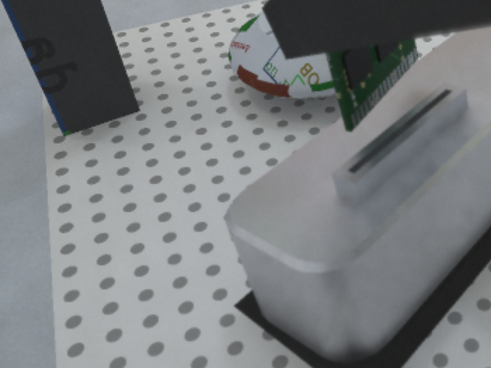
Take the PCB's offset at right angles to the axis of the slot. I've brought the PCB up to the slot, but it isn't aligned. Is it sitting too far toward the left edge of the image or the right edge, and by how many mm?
The left edge, 3 mm

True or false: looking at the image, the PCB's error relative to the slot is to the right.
False

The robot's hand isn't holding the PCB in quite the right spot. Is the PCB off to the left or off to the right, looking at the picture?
It's off to the left.

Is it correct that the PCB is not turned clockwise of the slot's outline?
Yes

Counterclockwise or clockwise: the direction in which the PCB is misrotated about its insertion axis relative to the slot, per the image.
counterclockwise

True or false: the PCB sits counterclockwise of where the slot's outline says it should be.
True.

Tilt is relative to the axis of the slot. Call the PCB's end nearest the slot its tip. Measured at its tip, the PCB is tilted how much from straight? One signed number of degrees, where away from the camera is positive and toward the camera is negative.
-1.6°

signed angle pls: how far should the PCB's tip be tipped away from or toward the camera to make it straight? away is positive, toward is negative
+1.6°

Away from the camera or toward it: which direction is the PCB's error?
Away from the camera.

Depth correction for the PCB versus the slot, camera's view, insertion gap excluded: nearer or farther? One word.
nearer

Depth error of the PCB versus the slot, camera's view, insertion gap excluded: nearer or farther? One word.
farther
